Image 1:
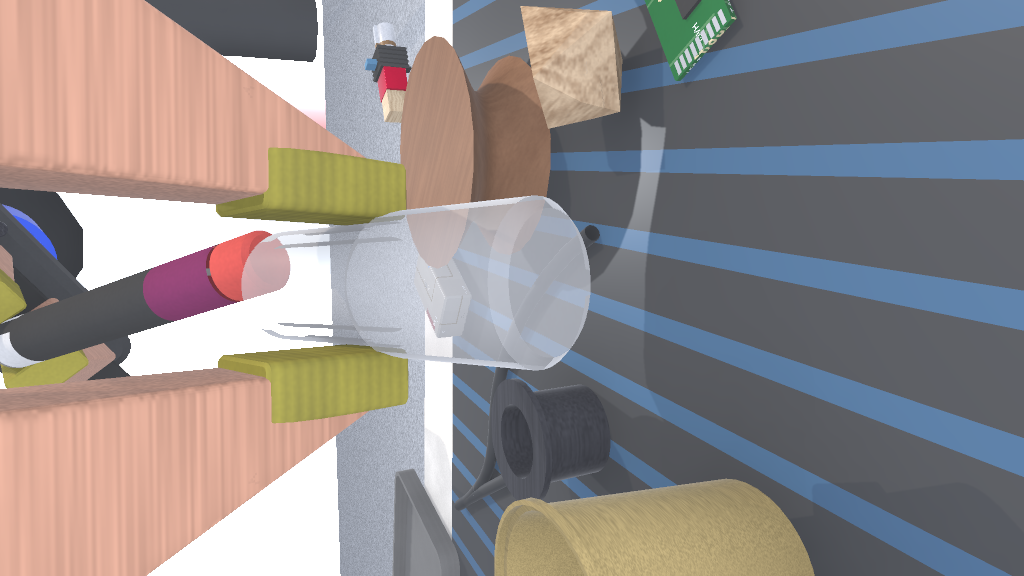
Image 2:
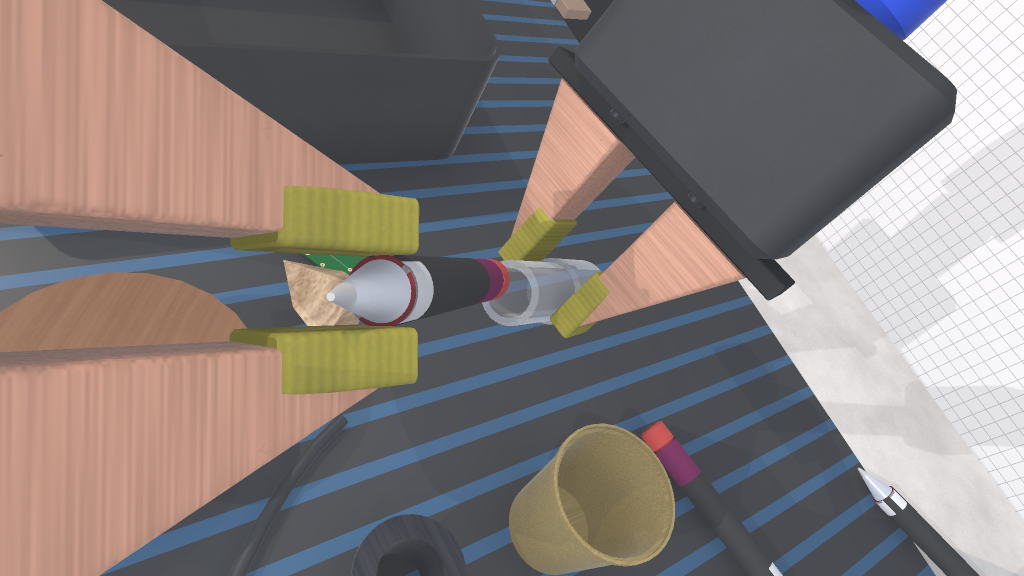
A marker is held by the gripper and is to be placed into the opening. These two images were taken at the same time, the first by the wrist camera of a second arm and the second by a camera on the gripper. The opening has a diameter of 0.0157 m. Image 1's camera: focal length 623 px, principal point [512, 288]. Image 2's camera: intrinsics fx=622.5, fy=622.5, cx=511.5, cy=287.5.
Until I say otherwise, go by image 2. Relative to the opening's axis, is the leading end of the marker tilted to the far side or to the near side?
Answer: far side
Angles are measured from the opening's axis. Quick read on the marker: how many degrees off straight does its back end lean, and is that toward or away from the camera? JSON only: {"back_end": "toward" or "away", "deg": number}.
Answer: {"back_end": "toward", "deg": 18}
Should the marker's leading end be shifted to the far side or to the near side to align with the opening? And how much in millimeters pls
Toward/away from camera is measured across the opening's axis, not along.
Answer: near side, 3 mm
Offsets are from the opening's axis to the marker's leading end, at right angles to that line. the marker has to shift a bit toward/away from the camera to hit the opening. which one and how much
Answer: toward, 3 mm
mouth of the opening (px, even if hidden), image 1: [292, 285]
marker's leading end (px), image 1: [270, 259]
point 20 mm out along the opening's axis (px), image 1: [236, 286]
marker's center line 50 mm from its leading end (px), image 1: [109, 312]
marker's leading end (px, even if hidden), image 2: [490, 279]
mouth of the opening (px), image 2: [508, 293]
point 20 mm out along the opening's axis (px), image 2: [475, 294]
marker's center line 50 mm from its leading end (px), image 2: [443, 284]
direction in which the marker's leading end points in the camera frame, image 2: [0.18, -0.04, 0.98]
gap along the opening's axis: 6 mm
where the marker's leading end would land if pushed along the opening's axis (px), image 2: [500, 279]
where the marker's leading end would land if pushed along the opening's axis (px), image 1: [289, 258]
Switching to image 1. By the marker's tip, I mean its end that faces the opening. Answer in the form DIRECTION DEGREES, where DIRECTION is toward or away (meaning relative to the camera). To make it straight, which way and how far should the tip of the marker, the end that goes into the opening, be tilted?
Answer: toward 13
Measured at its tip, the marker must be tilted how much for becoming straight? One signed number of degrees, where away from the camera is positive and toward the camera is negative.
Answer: -13°
